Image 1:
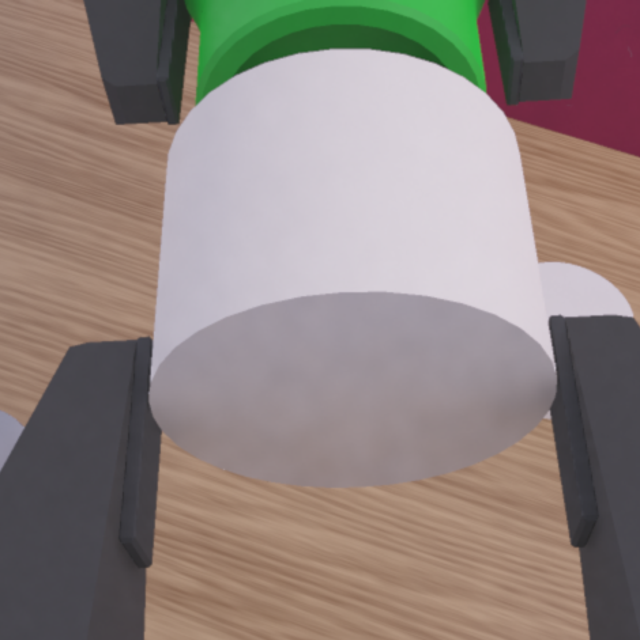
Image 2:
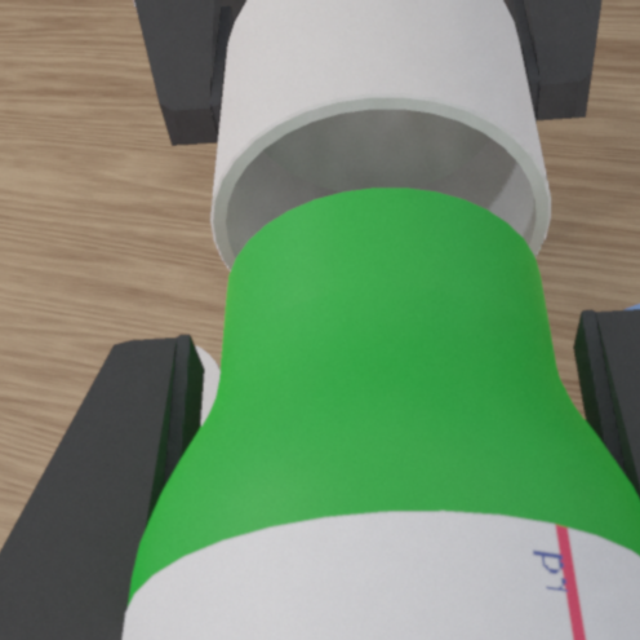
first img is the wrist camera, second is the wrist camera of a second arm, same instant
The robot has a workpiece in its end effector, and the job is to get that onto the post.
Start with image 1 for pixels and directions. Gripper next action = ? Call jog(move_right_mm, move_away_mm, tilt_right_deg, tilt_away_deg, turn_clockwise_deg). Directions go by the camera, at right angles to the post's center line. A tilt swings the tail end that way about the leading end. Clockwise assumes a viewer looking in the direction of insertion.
jog(0.0, 0.0, 0, 0, 0)
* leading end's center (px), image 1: (343, 182)
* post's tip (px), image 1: (341, 118)
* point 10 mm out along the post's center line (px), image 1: (344, 180)
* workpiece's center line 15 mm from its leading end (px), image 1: (348, 287)
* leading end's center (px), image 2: (381, 230)
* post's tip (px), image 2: (383, 296)
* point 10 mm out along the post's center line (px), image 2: (380, 232)
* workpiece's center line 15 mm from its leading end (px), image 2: (377, 147)
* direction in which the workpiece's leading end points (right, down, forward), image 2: [0.03, 0.79, -0.61]
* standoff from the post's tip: 10.3 mm
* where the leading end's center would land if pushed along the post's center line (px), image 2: (384, 296)
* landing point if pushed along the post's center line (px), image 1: (341, 118)
